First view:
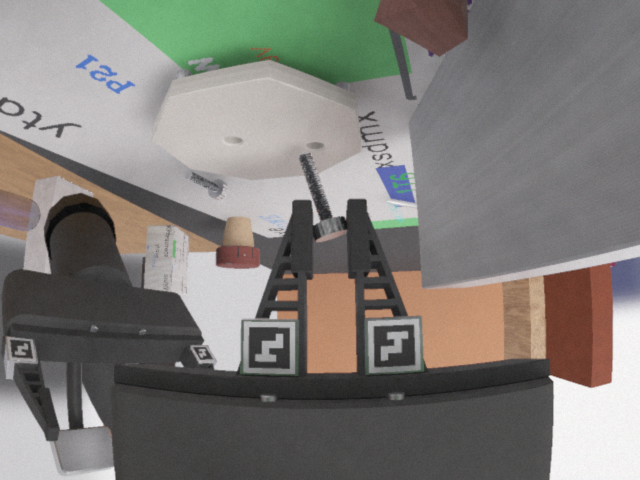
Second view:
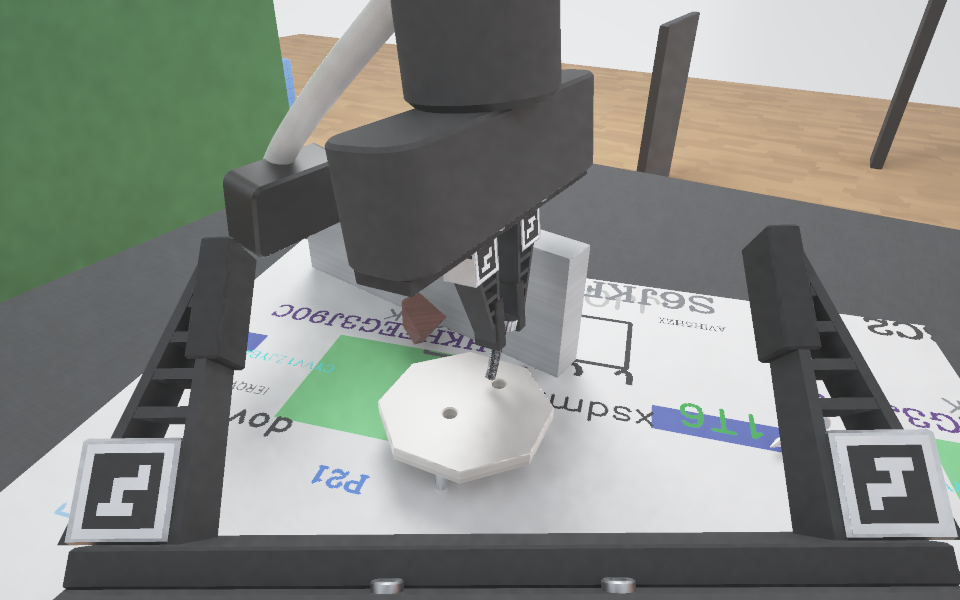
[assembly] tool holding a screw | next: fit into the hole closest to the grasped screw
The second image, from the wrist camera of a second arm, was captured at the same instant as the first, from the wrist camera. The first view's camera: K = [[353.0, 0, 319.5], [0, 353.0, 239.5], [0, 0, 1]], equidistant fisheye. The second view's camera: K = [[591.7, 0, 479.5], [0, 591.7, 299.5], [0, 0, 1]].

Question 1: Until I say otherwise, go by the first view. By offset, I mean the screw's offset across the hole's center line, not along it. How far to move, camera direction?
2 mm away from the camera.
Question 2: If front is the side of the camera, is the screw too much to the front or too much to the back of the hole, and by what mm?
Too much to the front, 2 mm.
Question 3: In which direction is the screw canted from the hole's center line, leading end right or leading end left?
Left
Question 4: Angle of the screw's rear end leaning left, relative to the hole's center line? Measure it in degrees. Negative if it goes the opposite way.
-18
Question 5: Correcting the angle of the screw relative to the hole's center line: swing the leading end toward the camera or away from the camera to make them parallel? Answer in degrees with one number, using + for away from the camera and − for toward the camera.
1
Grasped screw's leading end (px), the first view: (304, 155)
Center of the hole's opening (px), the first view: (315, 146)
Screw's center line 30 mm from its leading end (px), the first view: (332, 235)
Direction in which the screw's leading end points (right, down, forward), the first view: [-0.31, -0.94, 0.15]
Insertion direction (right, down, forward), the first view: [-0.01, -0.98, 0.19]
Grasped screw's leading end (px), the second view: (490, 378)
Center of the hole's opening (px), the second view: (498, 383)
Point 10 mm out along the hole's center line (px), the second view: (499, 366)
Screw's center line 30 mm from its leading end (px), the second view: (504, 317)
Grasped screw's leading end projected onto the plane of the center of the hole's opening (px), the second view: (489, 385)
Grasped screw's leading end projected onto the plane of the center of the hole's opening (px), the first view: (304, 143)
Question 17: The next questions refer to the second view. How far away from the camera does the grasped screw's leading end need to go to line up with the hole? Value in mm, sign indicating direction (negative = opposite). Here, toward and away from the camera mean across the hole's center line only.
2
